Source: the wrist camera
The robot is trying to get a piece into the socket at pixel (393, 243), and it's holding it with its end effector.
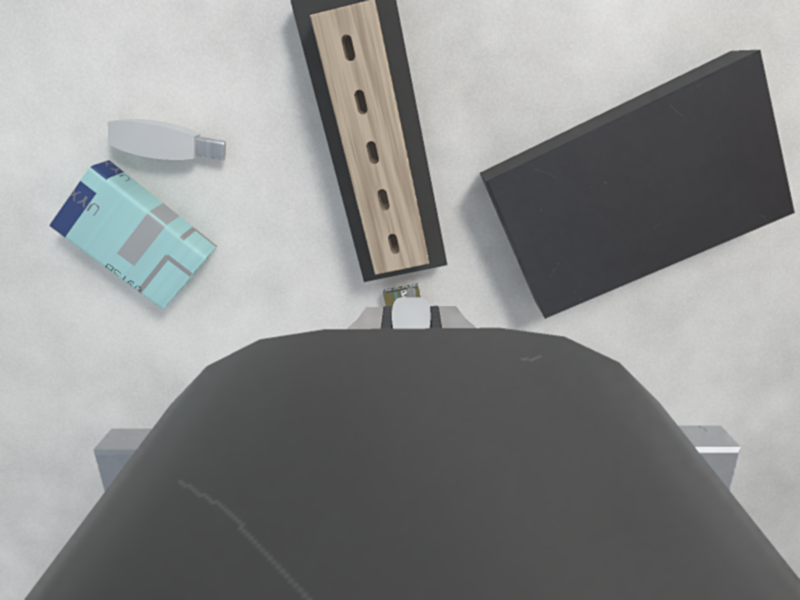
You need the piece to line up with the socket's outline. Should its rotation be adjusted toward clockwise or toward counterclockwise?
It should be adjusted toward counterclockwise.

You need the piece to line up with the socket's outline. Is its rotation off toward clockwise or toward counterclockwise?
It's off toward clockwise.

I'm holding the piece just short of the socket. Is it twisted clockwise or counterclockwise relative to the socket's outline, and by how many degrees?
Clockwise, 11 degrees.

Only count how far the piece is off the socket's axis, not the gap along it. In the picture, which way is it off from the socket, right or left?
right

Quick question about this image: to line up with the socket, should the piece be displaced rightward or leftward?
It should be displaced leftward.

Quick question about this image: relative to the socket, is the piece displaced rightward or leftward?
It's displaced rightward.

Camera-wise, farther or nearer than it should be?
Farther

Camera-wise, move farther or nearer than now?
Nearer

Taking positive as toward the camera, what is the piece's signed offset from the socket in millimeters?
-7 mm

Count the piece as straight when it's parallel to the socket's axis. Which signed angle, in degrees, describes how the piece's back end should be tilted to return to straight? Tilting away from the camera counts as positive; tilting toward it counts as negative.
+2°

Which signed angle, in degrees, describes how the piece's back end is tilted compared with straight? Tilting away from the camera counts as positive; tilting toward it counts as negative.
-2°

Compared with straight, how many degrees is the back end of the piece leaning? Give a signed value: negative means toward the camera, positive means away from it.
-2°
